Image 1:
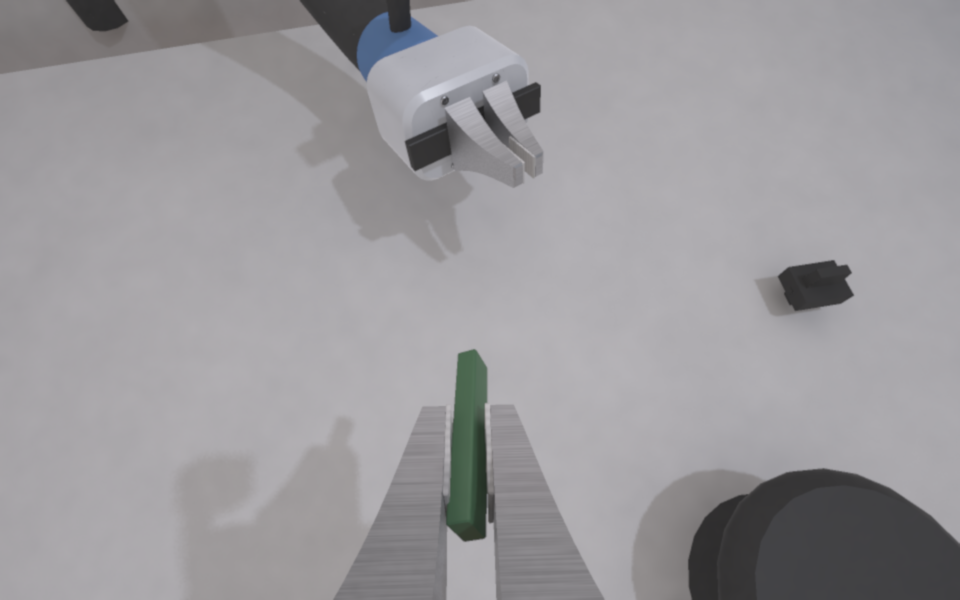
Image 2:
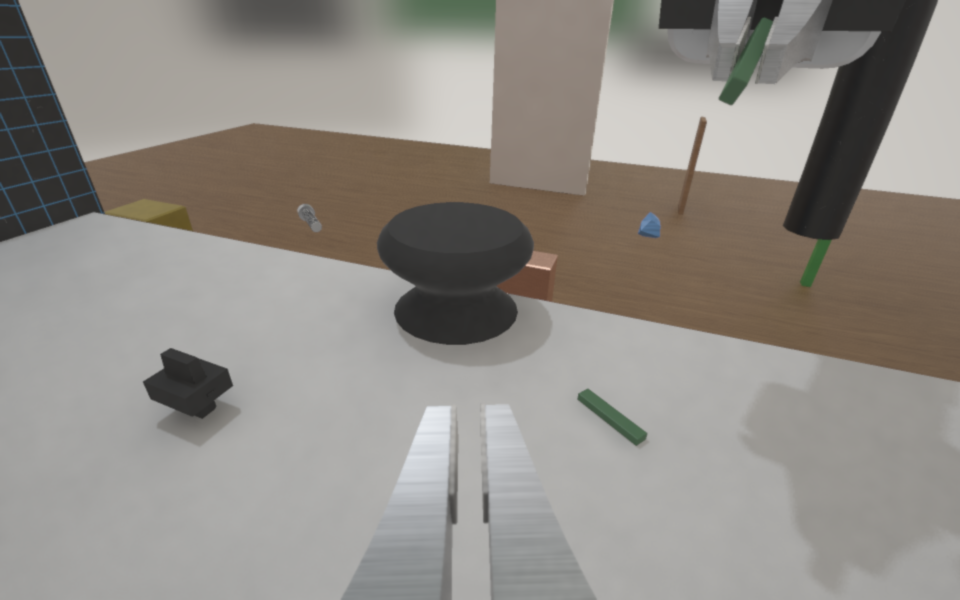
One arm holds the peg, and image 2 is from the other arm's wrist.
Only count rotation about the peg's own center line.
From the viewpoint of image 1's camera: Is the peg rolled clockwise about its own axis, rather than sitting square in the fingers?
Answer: no
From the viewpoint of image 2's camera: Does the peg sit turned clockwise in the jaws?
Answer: yes
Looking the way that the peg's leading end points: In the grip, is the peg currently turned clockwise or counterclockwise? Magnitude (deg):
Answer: 22° counterclockwise
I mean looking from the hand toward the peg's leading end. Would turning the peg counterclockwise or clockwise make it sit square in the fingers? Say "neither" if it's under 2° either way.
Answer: clockwise
